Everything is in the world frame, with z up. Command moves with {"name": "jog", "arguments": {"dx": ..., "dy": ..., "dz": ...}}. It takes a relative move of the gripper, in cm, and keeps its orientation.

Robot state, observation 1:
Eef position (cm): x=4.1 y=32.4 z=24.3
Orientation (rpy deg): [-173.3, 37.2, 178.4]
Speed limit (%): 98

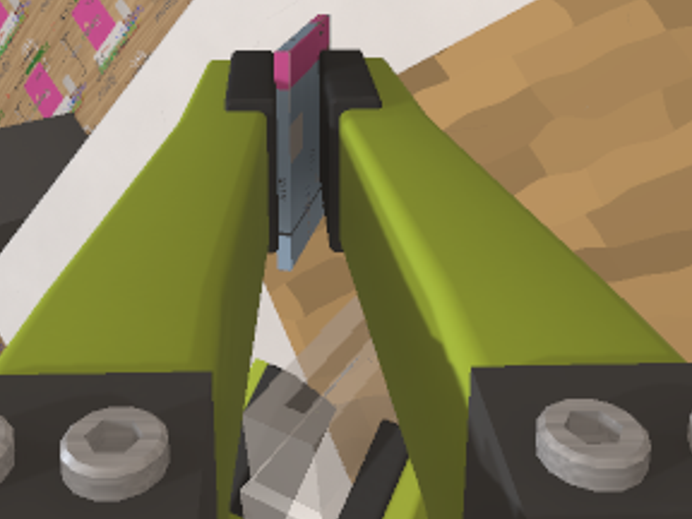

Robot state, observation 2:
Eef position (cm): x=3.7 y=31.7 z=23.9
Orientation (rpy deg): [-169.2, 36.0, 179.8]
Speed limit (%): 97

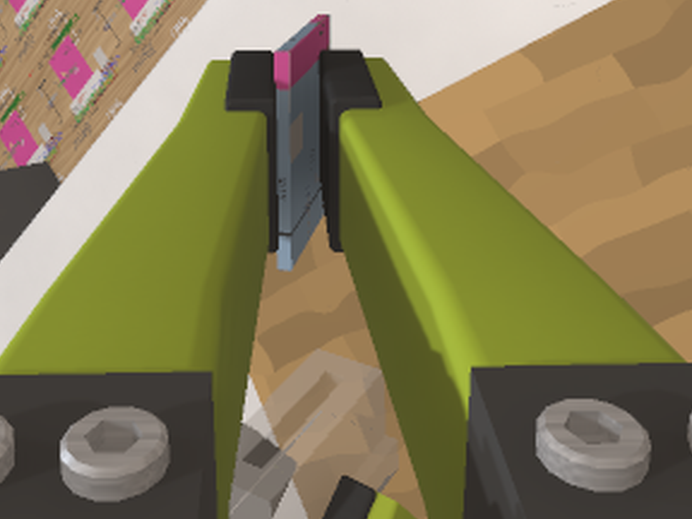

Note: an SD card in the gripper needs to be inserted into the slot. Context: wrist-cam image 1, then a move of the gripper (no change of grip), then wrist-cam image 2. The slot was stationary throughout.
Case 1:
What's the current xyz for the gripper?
x=3.7 y=31.7 z=23.9
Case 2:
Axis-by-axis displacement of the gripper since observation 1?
x=-0.4 y=-0.7 z=-0.4
